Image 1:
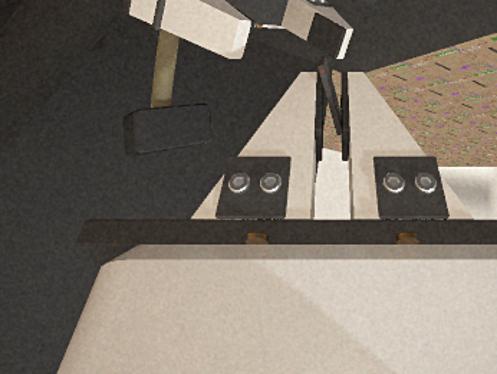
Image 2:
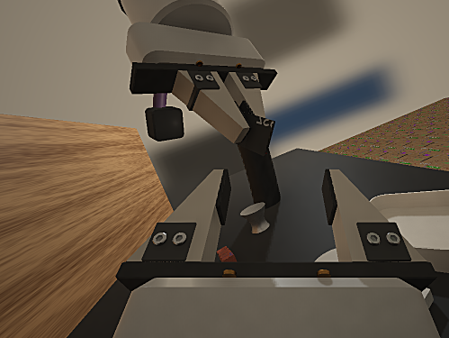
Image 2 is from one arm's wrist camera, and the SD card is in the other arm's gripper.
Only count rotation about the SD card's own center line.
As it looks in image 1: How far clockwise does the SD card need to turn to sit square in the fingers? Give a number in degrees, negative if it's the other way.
16
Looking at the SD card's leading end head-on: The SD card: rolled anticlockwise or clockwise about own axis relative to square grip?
clockwise
